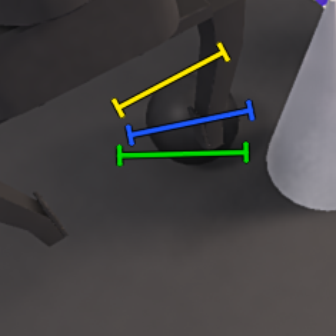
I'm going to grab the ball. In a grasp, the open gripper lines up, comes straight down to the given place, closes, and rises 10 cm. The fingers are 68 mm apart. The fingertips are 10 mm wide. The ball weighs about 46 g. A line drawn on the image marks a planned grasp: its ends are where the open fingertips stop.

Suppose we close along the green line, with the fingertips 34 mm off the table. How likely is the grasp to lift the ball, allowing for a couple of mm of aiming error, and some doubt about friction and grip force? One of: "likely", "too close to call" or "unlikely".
unlikely
